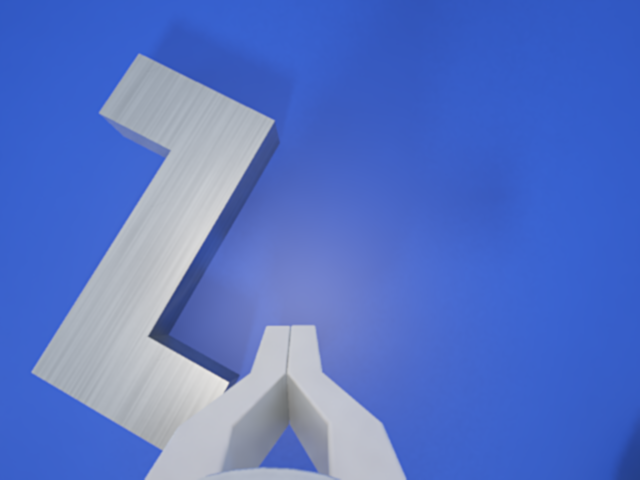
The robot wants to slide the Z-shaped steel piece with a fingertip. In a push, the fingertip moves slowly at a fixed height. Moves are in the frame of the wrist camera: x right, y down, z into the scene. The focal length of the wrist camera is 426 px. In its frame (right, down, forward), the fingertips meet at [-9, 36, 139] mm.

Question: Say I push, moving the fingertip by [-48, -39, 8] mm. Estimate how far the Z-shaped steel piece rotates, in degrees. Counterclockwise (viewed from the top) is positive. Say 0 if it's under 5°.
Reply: 0

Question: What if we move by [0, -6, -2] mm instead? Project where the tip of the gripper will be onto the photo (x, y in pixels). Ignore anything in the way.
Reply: [291, 335]

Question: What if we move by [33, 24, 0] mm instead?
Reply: [393, 425]
